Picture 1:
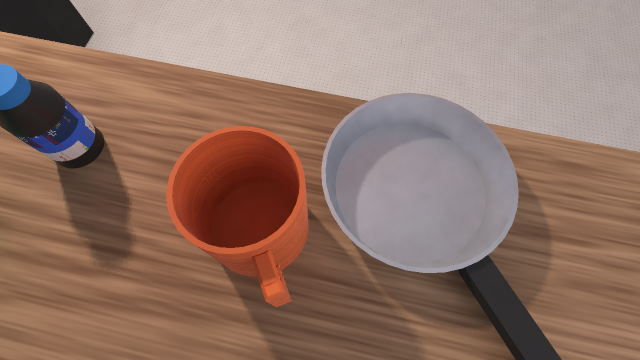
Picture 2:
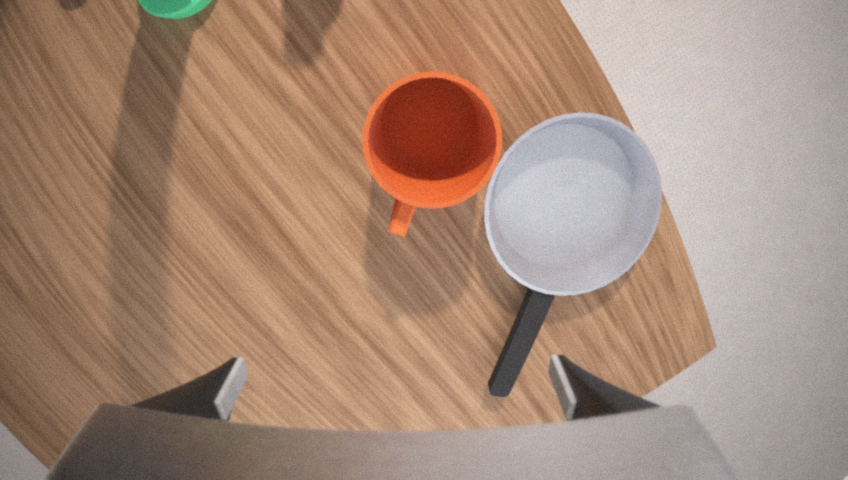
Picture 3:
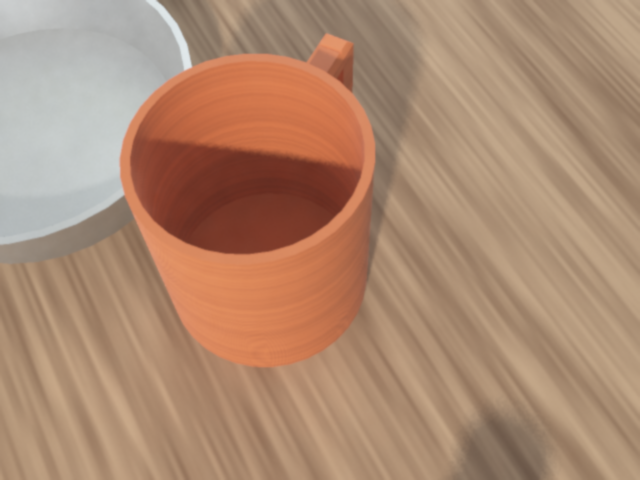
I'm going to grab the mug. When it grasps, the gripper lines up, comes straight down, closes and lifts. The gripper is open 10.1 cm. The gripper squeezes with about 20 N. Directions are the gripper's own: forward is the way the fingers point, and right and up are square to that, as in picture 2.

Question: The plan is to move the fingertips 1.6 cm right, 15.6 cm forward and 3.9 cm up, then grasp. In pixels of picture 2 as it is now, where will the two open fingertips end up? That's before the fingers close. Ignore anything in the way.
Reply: [349, 154] and [510, 151]

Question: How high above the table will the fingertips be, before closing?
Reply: 9.1 cm

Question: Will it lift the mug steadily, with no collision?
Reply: Yes.
